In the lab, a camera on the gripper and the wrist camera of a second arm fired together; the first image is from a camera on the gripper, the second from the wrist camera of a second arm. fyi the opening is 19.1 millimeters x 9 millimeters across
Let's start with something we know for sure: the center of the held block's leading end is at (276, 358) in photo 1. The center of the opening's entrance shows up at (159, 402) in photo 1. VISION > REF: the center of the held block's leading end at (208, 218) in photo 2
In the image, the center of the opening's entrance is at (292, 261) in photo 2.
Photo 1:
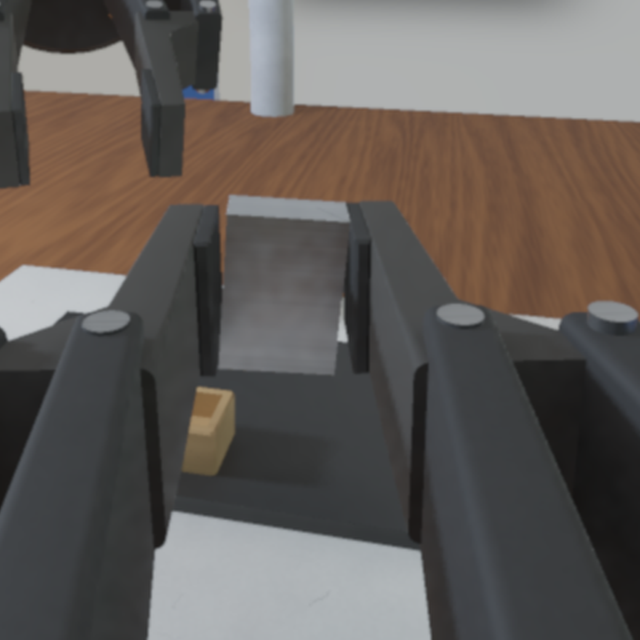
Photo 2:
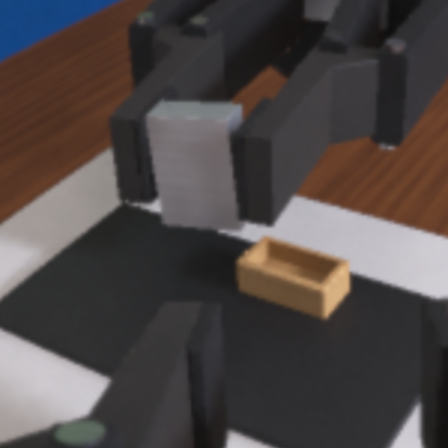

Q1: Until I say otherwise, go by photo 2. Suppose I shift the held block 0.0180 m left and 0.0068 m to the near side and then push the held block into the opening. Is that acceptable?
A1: Not yet. That move goes the wrong way. Tilt the held block's back end 2.6° right and 2.6° to the near side, pivoting on its bottom. Roll it 12.3° clockwise, as seen from its back end. Move the held block 0.0180 m right and 0.0068 m to the near side. Then guide it straight in.
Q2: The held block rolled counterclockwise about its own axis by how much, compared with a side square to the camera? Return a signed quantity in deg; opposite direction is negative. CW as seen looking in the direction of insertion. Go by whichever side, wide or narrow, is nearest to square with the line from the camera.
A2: -26.6
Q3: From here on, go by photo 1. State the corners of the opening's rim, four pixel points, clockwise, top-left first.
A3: (117, 381), (223, 394), (207, 426), (94, 410)
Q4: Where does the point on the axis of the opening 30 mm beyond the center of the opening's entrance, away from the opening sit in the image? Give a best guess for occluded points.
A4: (153, 232)
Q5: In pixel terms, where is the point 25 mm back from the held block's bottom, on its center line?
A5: (287, 215)
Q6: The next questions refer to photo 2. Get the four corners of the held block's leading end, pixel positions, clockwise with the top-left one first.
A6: (178, 206), (253, 213), (240, 232), (163, 224)
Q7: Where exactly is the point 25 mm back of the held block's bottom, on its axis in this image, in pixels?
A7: (193, 115)
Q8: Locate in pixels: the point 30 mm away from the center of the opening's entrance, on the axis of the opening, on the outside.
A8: (288, 140)
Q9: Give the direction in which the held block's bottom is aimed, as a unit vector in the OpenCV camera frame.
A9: [0.05, 0.83, 0.56]
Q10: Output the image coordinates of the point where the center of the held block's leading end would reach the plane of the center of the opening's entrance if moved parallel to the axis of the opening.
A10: (211, 249)
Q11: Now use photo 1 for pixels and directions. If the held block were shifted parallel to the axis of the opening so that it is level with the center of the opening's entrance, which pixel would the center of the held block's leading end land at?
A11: (276, 401)
